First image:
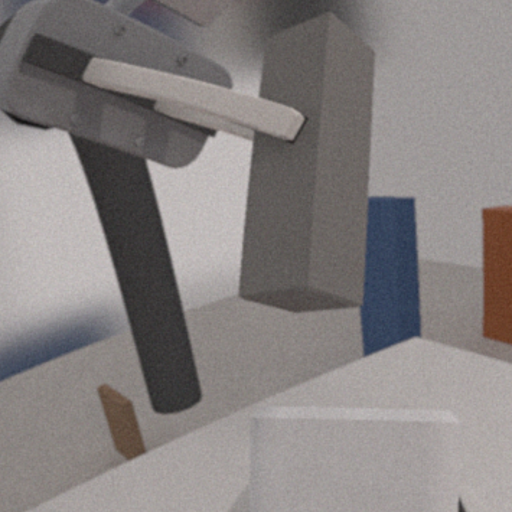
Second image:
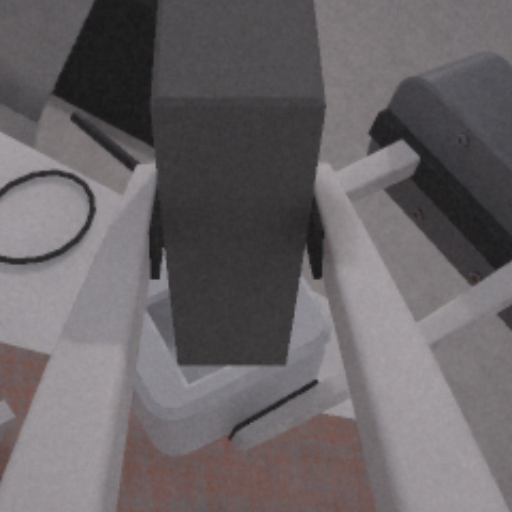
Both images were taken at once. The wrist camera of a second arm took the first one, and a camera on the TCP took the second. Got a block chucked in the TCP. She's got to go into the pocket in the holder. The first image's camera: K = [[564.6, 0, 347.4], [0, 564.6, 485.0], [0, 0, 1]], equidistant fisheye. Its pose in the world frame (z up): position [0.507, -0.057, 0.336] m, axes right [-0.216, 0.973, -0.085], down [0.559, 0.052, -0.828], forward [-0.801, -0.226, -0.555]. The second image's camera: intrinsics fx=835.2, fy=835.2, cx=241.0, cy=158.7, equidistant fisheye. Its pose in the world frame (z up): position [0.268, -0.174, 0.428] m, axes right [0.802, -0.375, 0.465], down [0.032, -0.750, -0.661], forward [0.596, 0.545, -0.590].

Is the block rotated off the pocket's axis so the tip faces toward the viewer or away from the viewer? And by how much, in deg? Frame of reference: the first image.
0°

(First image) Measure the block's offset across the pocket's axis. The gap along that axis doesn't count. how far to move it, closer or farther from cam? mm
closer, 4 mm

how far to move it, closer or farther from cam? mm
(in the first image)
closer, 4 mm

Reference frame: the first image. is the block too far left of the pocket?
yes

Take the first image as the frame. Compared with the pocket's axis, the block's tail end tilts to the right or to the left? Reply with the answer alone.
Right

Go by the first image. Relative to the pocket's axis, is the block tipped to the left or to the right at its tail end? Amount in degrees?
2° right

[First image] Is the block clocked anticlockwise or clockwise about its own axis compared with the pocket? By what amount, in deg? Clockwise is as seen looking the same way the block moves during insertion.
29° clockwise

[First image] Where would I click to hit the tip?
(300, 302)

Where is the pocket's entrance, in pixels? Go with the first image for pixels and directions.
(349, 409)

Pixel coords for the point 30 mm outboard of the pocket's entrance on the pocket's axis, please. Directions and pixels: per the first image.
(352, 290)

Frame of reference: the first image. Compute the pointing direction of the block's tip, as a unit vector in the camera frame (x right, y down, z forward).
[-0.05, 0.99, 0.11]

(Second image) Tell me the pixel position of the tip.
(231, 320)

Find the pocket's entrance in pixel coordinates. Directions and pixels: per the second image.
(208, 322)

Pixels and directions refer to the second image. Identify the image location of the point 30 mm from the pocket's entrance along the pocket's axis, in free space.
(209, 263)

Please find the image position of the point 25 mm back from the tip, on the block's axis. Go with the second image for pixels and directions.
(232, 260)

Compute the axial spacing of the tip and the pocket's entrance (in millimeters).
27

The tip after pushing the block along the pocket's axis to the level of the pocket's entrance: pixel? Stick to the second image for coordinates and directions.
(228, 368)

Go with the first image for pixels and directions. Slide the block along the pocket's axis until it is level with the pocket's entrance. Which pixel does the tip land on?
(297, 408)

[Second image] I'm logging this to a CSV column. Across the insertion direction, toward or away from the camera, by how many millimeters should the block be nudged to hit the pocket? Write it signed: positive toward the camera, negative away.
-12

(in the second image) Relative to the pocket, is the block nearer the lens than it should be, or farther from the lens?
Nearer
